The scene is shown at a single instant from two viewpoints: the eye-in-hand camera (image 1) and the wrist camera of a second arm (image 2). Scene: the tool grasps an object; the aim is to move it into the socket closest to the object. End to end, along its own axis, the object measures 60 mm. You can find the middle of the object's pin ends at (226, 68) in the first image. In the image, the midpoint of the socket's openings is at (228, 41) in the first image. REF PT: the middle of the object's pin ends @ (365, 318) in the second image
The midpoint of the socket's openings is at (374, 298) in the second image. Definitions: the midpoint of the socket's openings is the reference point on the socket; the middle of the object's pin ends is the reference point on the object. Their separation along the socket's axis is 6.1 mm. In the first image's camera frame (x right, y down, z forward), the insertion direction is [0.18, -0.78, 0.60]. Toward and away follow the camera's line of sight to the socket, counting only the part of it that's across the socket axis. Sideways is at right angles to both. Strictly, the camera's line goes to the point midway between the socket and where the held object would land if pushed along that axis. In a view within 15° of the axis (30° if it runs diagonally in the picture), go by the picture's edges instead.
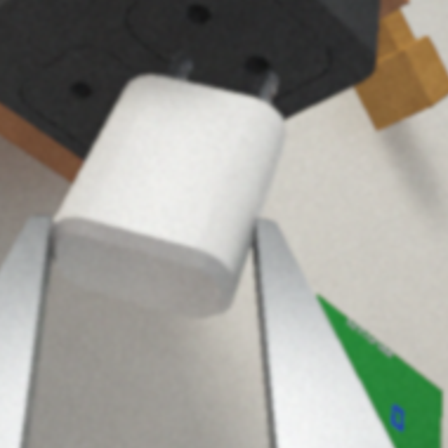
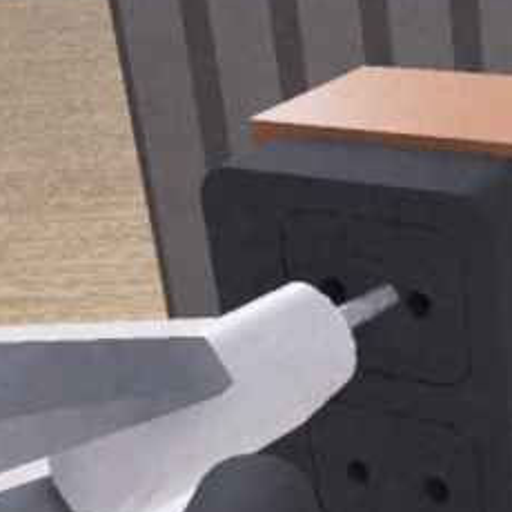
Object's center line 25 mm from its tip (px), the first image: (193, 144)
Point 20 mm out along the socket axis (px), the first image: (214, 109)
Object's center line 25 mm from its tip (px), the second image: (265, 372)
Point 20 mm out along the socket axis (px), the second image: (313, 343)
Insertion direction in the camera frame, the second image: [0.47, -0.39, 0.80]
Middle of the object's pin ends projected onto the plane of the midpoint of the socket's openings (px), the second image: (383, 305)
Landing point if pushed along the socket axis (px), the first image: (230, 48)

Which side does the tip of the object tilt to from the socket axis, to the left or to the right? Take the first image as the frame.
Right

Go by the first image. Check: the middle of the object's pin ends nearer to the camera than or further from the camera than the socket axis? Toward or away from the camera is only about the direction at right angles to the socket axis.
Further

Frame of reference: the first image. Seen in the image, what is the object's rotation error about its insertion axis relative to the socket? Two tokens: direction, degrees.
anticlockwise 43

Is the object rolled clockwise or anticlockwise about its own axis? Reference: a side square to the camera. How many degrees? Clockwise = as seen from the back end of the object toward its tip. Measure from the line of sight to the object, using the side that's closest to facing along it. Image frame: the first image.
Anticlockwise, 13°

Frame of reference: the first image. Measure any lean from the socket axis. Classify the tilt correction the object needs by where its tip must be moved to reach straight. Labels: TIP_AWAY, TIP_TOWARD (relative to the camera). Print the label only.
TIP_TOWARD

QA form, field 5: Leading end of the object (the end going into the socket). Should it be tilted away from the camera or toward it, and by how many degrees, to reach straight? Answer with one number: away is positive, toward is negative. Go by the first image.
-7°

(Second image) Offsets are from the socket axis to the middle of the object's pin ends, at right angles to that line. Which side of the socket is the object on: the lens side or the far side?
the lens side
